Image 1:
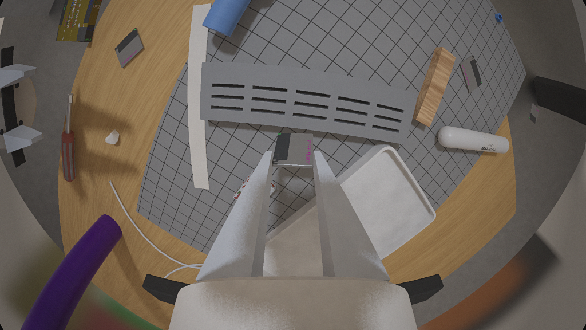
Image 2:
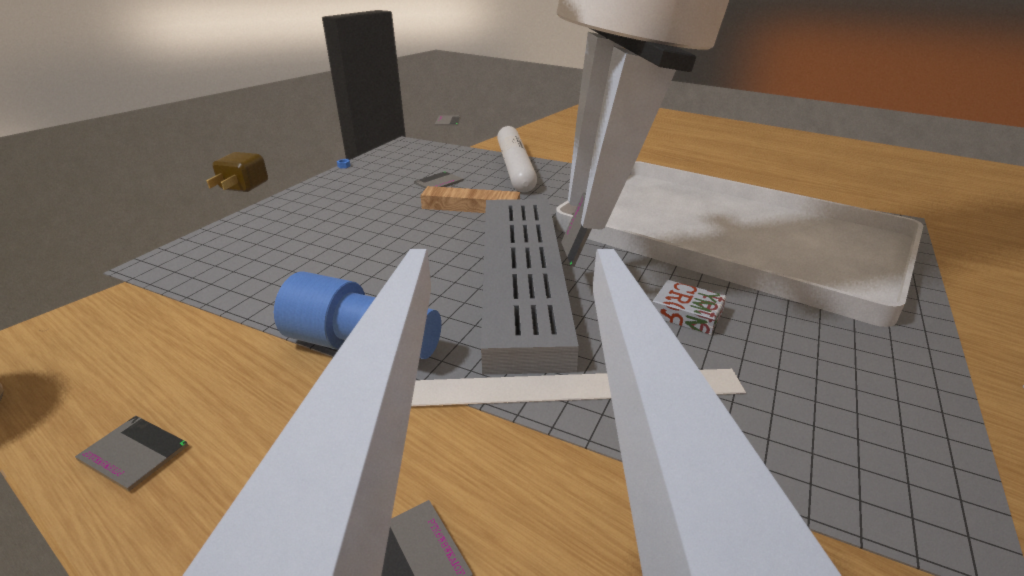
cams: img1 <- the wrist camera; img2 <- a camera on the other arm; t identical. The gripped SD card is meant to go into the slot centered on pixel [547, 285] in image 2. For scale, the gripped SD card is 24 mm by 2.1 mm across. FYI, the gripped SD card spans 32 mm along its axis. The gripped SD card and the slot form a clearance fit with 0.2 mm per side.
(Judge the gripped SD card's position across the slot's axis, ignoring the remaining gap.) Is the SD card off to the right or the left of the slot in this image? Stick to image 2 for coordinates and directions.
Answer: The right
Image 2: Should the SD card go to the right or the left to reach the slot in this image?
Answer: The left
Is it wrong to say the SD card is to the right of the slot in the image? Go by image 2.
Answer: No
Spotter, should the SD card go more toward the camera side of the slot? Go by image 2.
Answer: Yes
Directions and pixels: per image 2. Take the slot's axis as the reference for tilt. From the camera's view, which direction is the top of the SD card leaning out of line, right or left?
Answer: Right
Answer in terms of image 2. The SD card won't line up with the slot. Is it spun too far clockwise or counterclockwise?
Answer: It's spun 7.1° too far counterclockwise.
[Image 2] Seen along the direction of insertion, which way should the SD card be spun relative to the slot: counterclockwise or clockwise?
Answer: It should be spun clockwise.
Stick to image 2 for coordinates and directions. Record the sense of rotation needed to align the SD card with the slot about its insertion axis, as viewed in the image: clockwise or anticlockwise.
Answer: clockwise
